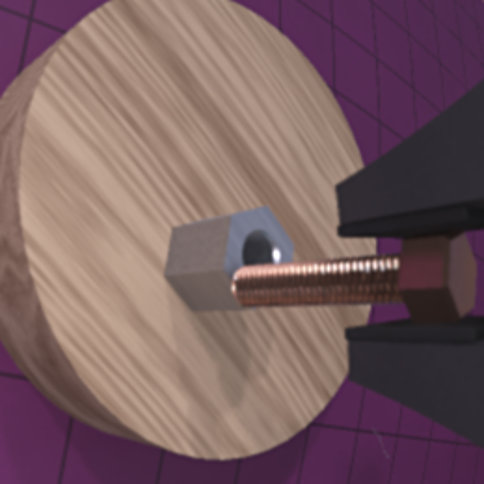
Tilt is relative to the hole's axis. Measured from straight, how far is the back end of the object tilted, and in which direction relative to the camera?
4°, away from the camera

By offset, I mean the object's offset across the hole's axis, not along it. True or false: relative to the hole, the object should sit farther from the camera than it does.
True

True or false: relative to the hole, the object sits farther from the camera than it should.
False

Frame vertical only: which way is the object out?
Toward the bottom

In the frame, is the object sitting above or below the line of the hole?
Below

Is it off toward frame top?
No
